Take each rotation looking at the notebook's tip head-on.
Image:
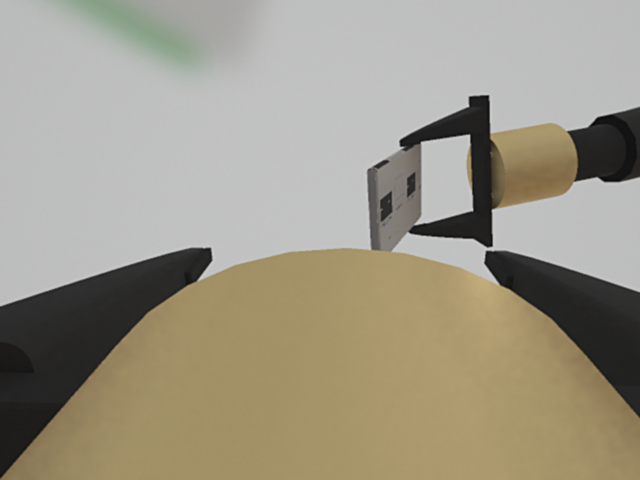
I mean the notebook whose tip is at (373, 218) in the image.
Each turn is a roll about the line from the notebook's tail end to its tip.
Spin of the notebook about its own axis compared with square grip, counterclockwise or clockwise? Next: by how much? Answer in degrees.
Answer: clockwise, 4°
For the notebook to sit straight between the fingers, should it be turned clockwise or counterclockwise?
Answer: counterclockwise
